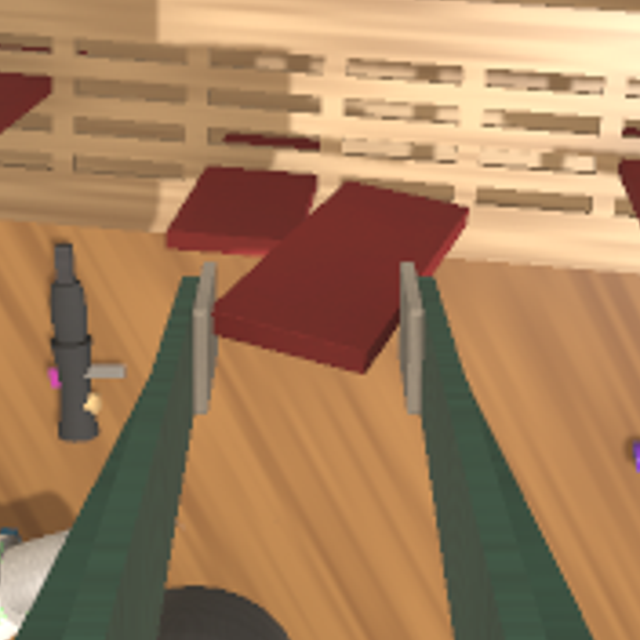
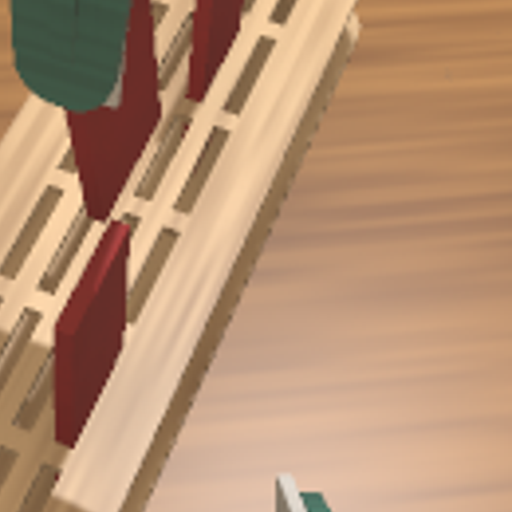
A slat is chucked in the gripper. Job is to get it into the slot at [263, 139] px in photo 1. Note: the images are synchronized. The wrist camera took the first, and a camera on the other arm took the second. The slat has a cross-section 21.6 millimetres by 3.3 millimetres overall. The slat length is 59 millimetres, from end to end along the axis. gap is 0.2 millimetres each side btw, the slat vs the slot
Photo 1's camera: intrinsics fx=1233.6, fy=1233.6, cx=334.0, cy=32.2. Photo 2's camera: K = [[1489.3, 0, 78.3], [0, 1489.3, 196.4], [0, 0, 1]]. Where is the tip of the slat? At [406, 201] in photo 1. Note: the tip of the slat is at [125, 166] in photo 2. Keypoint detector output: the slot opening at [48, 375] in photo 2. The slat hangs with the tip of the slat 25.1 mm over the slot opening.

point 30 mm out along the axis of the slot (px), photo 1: [237, 190]
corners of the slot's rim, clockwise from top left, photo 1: [206, 126], [320, 135], [319, 153], [206, 144]
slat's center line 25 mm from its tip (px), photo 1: [363, 251]
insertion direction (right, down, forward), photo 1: [0.09, -0.20, 0.98]
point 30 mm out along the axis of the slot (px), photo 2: [46, 276]
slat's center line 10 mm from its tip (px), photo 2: [121, 139]
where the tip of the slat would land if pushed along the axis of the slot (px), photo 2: [121, 252]
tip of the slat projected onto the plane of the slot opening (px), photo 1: [410, 158]
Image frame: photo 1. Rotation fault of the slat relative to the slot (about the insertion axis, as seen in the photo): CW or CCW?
CW
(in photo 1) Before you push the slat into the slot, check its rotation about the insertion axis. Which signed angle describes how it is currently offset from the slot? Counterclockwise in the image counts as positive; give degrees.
-3°
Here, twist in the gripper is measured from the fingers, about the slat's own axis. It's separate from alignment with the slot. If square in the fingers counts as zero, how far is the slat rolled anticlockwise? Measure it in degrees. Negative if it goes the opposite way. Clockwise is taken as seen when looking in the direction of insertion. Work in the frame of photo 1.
-6
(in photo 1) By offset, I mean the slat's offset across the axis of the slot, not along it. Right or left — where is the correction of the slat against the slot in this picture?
Left
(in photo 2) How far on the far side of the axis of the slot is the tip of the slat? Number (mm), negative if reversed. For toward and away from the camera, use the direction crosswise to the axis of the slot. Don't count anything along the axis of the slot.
26
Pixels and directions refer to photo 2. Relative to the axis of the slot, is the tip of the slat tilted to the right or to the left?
right
